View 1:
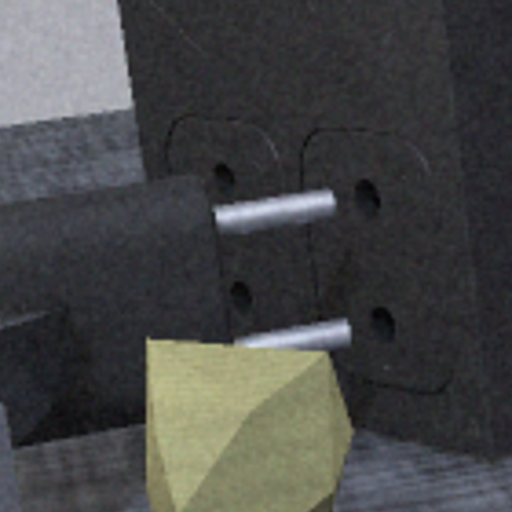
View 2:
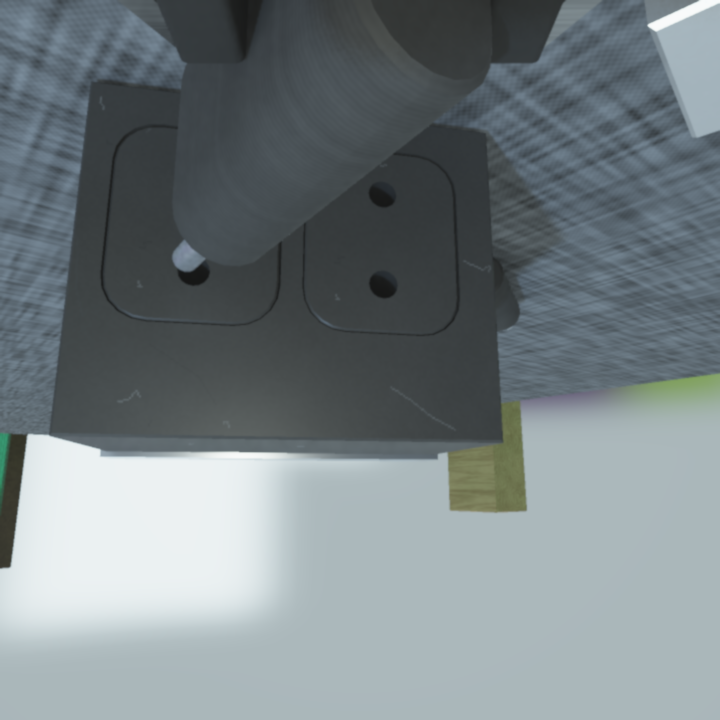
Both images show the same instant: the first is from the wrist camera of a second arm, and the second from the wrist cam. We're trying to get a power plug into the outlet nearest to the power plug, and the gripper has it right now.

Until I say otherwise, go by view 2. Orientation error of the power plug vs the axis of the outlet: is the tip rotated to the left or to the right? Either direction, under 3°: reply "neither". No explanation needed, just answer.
left
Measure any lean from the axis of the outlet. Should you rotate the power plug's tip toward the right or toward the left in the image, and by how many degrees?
Toward the right, 21.3°
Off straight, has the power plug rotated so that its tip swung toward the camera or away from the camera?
Away from the camera
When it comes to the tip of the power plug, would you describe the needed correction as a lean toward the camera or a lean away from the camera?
Toward
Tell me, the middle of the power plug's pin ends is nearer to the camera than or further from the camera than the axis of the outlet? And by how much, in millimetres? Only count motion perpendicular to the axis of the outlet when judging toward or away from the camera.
nearer, 0.5 mm
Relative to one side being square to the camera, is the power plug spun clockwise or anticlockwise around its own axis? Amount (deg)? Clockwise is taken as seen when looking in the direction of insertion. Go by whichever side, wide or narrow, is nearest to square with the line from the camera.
anticlockwise, 28.6°
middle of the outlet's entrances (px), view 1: (375, 262)
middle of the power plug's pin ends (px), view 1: (341, 268)
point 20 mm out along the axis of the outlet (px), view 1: (264, 294)
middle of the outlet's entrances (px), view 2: (196, 222)
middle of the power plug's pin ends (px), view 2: (188, 207)
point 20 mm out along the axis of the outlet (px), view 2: (187, 162)
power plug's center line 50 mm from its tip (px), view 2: (342, 11)
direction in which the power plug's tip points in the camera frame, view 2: [-0.55, 0.17, 0.81]
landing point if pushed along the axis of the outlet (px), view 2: (191, 225)
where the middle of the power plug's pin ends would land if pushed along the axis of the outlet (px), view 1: (378, 257)
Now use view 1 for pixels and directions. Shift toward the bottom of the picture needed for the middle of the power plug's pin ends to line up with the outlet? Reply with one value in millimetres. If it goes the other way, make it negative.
+0.5
